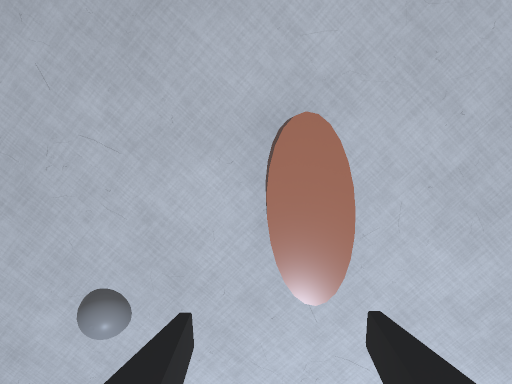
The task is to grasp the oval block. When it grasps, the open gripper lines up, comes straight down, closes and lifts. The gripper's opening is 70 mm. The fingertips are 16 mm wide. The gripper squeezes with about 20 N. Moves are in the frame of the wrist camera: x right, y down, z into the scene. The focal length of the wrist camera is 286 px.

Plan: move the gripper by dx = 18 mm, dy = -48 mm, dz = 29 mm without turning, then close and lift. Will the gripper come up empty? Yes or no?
No

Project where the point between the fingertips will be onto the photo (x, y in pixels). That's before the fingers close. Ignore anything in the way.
(309, 206)

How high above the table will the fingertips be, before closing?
29 mm
